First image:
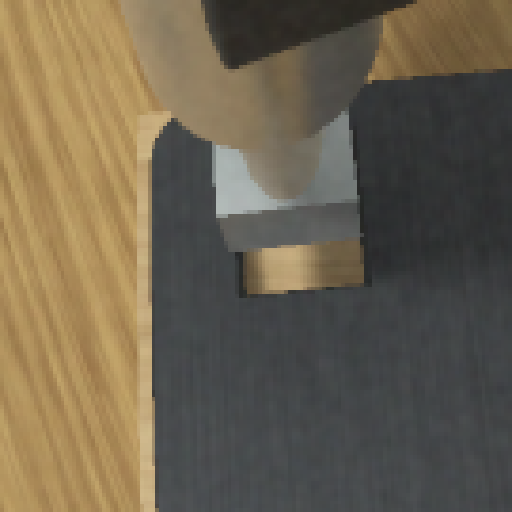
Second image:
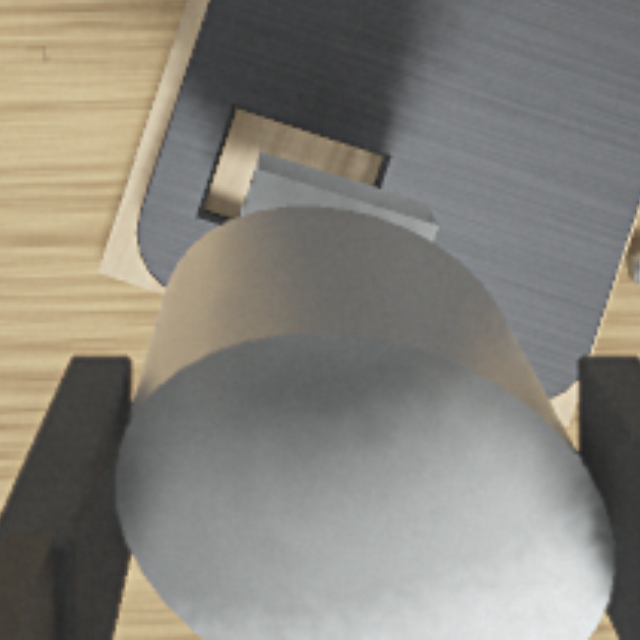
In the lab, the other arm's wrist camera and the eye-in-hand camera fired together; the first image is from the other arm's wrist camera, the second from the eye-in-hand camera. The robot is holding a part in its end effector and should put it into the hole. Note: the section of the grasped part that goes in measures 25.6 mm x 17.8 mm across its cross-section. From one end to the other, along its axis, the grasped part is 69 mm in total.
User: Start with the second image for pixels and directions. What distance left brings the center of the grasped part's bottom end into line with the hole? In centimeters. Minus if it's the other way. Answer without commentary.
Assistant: 0.41
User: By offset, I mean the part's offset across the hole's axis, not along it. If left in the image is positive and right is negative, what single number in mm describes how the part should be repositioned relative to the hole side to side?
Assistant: +4.1 mm
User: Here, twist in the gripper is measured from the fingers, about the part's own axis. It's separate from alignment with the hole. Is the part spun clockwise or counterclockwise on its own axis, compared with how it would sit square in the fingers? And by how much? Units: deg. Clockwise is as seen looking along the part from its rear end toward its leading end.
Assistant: Clockwise, 17 degrees
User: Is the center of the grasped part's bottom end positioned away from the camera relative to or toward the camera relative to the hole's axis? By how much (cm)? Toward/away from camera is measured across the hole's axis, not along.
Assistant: Away, 0.17 cm
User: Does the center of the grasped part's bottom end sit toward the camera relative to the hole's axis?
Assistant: No
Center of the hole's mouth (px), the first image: (298, 210)
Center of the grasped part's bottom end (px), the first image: (288, 167)
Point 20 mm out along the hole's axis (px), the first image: (285, 140)
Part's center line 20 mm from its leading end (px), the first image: (272, 83)
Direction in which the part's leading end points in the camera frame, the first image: [0.02, 0.46, 0.89]
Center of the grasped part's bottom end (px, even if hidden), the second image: (325, 232)
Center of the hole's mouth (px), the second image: (293, 186)
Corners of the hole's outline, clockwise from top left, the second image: (236, 110), (385, 158), (350, 262), (202, 213)
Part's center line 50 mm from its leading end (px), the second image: (348, 402)
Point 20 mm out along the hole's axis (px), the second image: (296, 224)
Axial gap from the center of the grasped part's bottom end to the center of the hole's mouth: 1.99 cm
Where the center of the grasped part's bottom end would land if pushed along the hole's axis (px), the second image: (319, 193)
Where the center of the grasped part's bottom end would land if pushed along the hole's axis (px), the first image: (301, 235)
